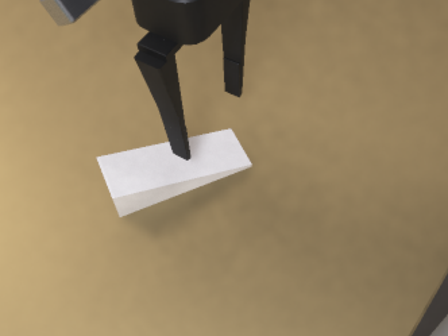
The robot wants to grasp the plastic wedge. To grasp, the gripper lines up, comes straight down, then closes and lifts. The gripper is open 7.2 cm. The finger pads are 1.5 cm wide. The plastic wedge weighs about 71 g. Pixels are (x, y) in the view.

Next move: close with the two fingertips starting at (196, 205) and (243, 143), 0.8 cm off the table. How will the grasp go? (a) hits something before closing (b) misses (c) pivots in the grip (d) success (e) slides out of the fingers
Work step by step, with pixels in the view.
Way in: clear.
The fingers overlap it by 0.4 cm from their tips.
They meet a corner or a slope.
That's too steep for friction to hold.
Answer: e
